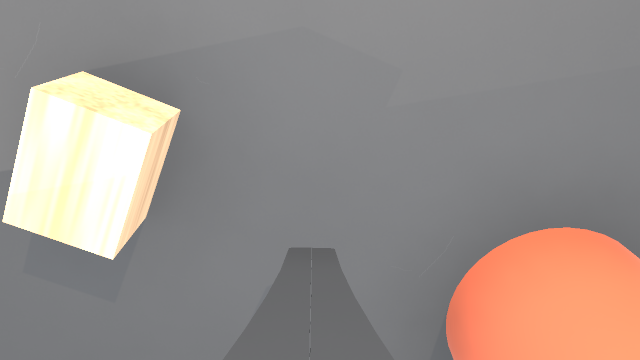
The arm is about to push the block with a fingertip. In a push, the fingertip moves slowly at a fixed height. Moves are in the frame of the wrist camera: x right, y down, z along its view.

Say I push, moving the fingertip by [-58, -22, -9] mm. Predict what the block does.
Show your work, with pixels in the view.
The push goes from [311, 254] to [112, 184].
In the view, it goes mostly left.
The center of mass is at [97, 162]. Projected to the push's height, it's at [83, 172].
The push's line passes through the center of mass.
Pushing left, through the center of mass, slides it with almost no turn.
Answer: It slides along with almost no turn.

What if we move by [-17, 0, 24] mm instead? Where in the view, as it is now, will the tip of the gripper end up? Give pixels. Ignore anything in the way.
[266, 243]
